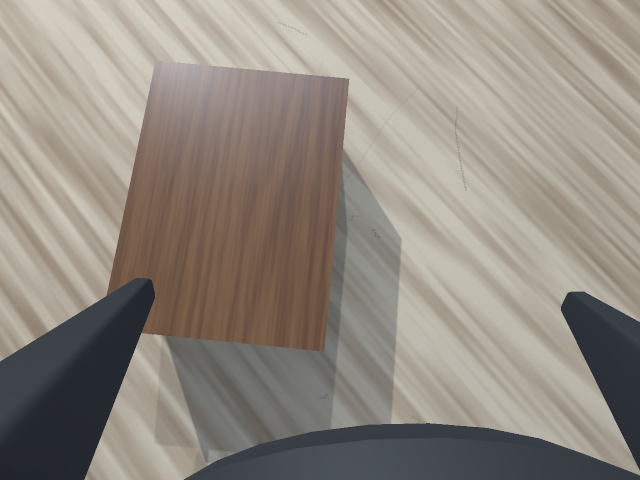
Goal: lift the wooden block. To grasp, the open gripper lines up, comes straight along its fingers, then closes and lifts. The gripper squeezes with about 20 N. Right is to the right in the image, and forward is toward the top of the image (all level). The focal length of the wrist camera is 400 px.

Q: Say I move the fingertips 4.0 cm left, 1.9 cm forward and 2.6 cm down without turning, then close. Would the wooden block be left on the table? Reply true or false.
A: false

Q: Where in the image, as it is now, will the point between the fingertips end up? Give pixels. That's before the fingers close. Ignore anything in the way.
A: (218, 237)

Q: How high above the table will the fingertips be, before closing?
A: 3.0 cm
